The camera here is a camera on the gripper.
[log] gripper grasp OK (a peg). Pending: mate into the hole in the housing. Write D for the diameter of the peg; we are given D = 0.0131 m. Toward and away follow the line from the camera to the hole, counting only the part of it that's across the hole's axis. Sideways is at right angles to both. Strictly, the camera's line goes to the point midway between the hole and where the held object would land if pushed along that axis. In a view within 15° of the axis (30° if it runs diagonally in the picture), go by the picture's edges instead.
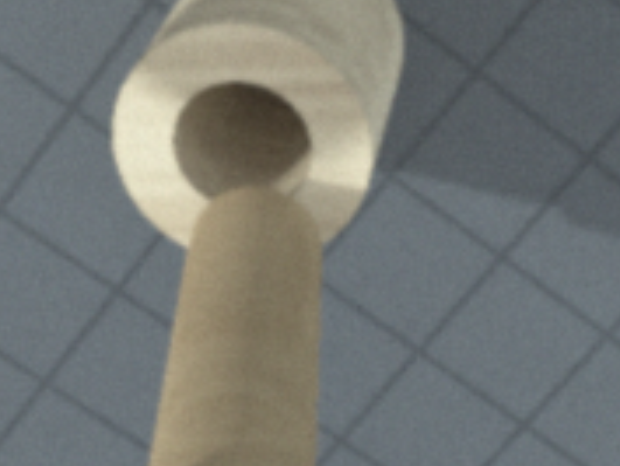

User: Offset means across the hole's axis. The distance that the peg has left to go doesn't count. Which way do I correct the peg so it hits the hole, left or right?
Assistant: left
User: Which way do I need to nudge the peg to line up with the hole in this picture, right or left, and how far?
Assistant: Left, 4.9 mm
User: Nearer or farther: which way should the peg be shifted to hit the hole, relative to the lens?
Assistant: Nearer
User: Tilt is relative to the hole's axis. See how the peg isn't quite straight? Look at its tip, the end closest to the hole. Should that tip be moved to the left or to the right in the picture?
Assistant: Right
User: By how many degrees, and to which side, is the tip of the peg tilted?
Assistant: 6.3° to the left
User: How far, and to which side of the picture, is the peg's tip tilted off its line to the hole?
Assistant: 6.3° to the left
